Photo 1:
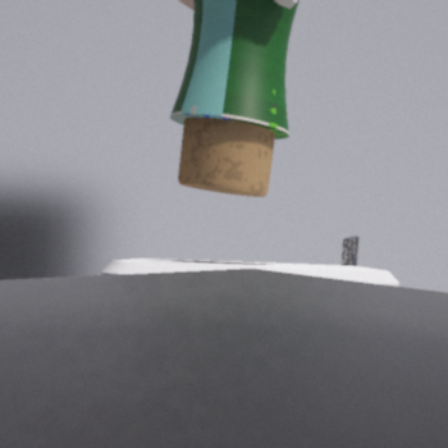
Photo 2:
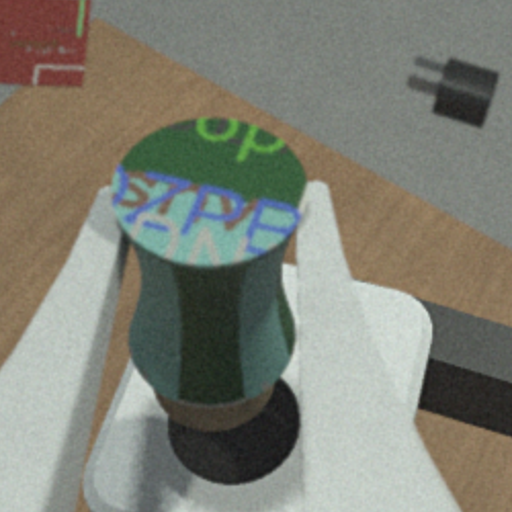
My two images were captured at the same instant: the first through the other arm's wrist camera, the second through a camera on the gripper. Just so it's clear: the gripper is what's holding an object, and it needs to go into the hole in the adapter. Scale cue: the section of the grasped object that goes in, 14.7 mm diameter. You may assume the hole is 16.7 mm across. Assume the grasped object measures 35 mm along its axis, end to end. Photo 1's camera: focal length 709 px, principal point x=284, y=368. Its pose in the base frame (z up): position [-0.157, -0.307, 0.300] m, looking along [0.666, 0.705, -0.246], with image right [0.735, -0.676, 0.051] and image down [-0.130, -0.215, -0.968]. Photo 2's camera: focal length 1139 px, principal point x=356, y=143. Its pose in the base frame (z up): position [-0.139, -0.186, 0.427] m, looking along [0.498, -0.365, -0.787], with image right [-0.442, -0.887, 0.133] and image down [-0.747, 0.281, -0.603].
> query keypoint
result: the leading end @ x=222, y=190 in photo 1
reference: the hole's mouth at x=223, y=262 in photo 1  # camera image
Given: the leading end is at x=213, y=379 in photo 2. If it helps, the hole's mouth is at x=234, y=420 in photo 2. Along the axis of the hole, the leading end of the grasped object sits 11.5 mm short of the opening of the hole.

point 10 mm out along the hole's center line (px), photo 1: x=224, y=199
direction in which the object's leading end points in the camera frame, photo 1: [-0.14, 0.98, 0.17]
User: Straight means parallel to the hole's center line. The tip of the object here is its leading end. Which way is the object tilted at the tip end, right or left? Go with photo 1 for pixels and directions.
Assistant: Left
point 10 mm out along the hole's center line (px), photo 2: x=231, y=385
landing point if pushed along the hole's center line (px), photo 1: x=220, y=262
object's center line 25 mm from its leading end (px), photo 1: x=242, y=27
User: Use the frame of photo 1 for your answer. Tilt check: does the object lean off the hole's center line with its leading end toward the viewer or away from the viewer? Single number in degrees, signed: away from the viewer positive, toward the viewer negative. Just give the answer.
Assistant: 1
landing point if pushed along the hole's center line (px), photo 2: x=218, y=420
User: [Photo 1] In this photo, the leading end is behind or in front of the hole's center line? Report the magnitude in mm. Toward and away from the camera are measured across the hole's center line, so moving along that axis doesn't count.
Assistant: behind, 2 mm
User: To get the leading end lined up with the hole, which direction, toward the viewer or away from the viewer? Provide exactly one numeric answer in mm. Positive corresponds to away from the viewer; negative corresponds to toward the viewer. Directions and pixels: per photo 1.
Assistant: -2
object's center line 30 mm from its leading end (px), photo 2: x=211, y=221
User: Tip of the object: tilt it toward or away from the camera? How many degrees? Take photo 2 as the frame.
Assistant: Away, 5°
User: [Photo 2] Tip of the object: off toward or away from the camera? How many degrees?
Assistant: Toward, 5°
